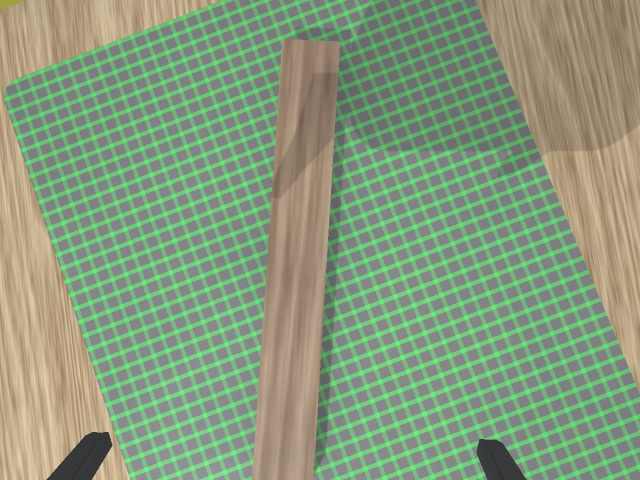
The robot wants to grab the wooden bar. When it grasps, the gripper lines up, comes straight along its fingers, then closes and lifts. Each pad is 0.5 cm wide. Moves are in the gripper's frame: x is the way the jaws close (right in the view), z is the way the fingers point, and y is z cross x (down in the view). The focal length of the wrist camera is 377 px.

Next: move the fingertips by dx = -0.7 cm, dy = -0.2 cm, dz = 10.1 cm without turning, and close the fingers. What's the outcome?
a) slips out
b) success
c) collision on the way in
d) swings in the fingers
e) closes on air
e
